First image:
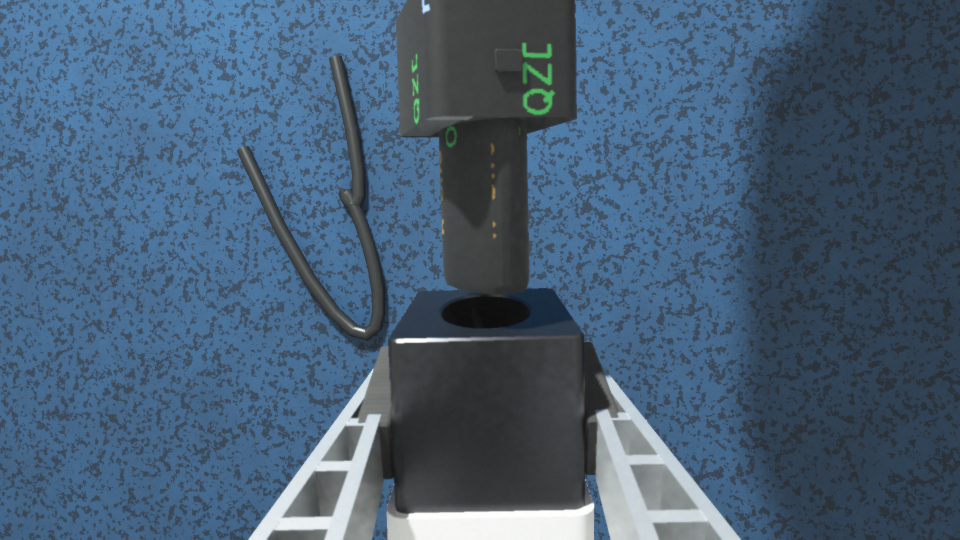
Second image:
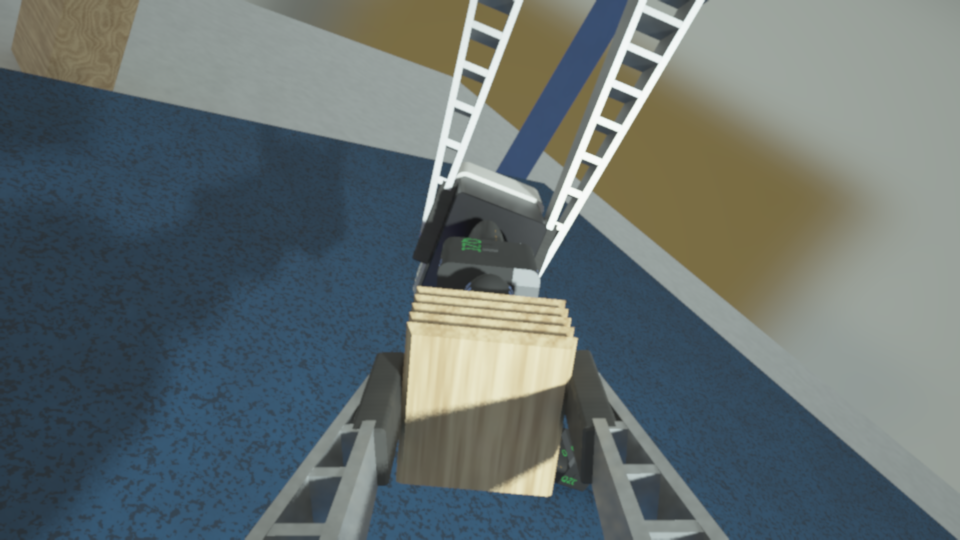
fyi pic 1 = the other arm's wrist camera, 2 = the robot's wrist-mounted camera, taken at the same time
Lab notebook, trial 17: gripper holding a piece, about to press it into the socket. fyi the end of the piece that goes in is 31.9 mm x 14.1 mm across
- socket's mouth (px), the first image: [485, 308]
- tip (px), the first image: [484, 283]
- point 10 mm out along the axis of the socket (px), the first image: [484, 258]
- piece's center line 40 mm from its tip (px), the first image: [478, 65]
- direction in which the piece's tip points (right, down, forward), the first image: [0.03, 0.99, 0.11]
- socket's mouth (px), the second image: [476, 275]
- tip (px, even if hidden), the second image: [483, 265]
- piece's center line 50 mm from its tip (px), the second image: [482, 329]
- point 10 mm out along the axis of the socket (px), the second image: [476, 285]
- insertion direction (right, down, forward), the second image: [0.00, -0.32, 0.95]
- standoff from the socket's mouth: 6 mm
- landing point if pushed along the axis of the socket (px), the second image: [483, 260]
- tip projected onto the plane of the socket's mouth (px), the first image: [485, 314]
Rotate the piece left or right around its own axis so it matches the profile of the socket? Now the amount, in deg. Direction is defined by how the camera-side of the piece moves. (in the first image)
left, 16 degrees
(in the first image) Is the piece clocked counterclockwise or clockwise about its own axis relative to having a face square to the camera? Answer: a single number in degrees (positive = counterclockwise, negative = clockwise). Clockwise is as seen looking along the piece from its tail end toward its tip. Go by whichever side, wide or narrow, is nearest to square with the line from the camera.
16
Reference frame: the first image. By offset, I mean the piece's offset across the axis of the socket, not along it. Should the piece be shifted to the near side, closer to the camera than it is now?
No
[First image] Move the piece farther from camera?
Yes
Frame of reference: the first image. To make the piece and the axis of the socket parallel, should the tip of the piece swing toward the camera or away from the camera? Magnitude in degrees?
away, 1 degree
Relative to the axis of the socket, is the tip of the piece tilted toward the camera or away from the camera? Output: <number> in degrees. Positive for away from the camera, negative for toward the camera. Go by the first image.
-1
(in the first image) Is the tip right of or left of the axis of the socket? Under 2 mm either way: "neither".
neither
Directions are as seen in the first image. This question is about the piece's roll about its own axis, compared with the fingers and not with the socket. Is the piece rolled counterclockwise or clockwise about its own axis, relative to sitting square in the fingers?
clockwise
